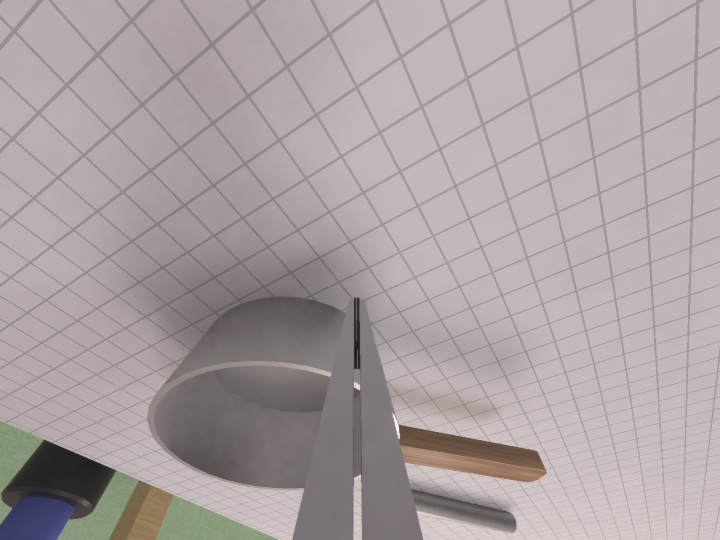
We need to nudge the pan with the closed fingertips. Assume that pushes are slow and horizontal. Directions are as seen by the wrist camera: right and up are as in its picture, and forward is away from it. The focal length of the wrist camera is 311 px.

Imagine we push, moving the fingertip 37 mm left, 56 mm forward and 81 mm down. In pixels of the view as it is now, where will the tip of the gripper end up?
[299, 424]

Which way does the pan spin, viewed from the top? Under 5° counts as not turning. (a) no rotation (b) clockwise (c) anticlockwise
a
